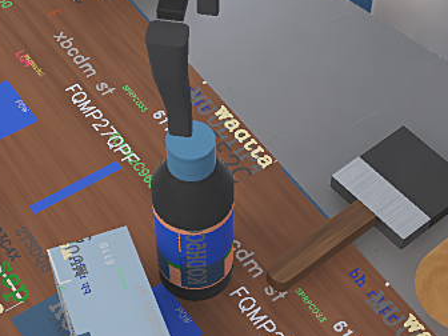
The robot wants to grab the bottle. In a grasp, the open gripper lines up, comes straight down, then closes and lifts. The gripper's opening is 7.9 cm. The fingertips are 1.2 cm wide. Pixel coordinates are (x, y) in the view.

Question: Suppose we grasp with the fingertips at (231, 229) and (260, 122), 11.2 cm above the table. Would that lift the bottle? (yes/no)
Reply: no
